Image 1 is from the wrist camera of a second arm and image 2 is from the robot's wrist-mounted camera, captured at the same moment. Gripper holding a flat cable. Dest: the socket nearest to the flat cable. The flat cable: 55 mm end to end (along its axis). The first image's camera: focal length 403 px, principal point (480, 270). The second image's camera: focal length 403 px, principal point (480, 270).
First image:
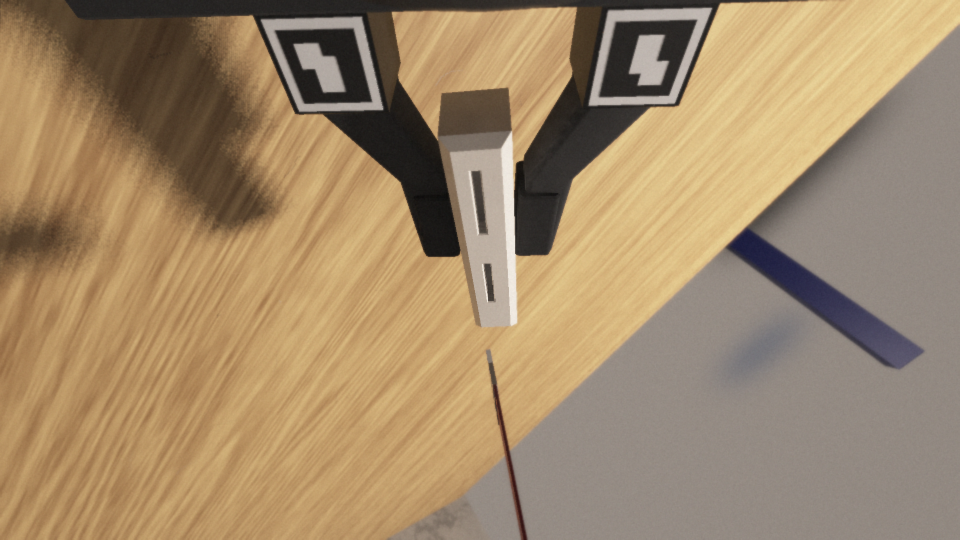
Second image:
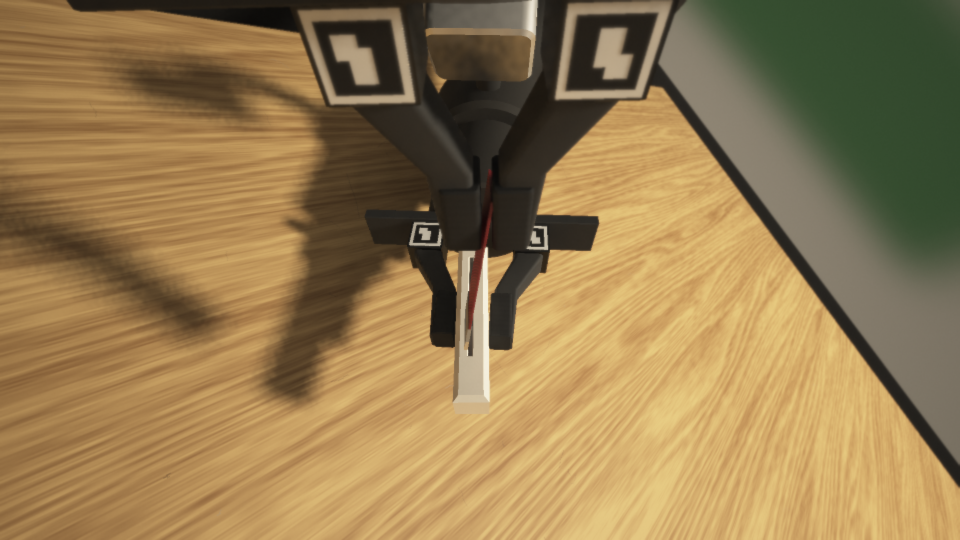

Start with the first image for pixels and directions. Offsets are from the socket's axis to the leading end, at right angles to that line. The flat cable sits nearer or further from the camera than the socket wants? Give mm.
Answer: Further, 8.8 mm.
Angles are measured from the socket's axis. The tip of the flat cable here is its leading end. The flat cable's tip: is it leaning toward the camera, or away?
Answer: away
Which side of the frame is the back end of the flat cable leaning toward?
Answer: Right
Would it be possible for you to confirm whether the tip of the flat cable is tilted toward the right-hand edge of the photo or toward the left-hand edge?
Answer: It is tilted toward the left-hand edge.
